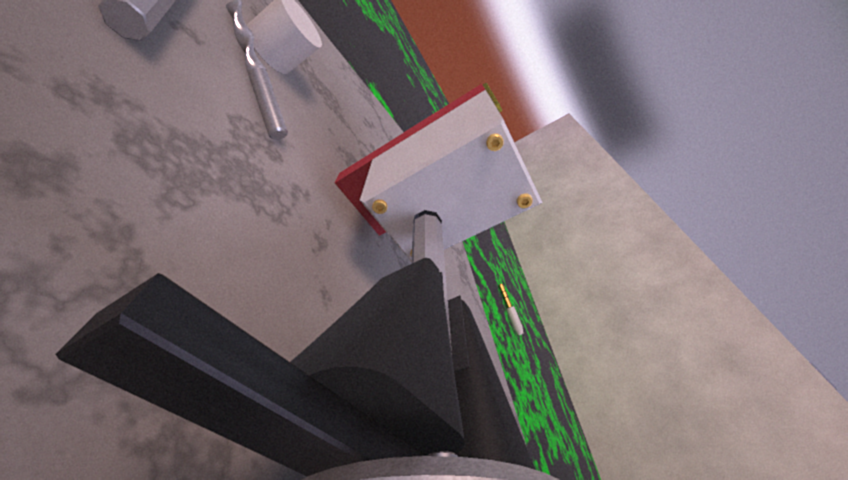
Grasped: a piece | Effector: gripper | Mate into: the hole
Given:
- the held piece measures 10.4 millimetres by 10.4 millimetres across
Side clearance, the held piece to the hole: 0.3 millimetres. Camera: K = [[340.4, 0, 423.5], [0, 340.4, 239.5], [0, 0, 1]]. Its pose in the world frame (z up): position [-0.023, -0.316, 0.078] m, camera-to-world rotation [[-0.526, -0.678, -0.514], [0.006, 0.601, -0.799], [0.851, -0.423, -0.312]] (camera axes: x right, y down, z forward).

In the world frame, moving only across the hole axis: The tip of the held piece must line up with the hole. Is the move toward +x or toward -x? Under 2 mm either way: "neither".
neither
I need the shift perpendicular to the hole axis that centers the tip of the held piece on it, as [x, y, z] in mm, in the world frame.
[0.0, 0.0, 0.0]
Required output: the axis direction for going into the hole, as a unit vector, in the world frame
[-0.02, -1.00, 0.00]
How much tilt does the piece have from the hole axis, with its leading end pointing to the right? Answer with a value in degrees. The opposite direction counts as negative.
0
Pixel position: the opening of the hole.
(427, 222)
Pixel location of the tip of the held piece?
(427, 225)
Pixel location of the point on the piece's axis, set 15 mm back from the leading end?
(427, 250)
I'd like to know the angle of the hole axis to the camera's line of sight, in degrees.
33°
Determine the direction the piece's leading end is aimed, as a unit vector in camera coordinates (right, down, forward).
[0.00, -0.60, 0.80]
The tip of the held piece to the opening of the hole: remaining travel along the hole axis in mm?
2 mm
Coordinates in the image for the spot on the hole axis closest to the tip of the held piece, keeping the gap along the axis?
(427, 225)
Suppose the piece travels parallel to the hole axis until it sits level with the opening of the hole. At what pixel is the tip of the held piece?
(427, 222)
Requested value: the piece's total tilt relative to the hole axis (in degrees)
1°
